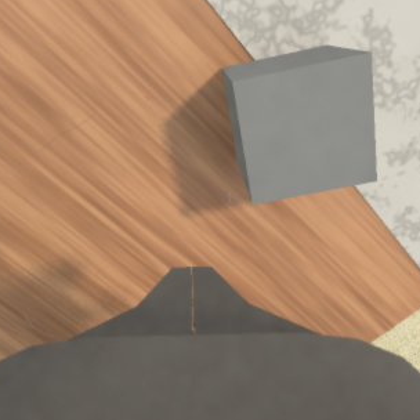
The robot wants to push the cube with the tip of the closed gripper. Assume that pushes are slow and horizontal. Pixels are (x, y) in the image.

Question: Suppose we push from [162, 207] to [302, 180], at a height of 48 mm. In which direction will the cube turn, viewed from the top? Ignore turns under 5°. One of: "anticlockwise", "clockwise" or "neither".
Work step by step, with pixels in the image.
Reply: In the image, it goes mostly right.
The center of mass is at [292, 119]. Projected to the push's height, it's at [304, 130].
The push's line passes below the center of mass.
Pushing right, below the center of mass, turns it counterclockwise.
Answer: anticlockwise
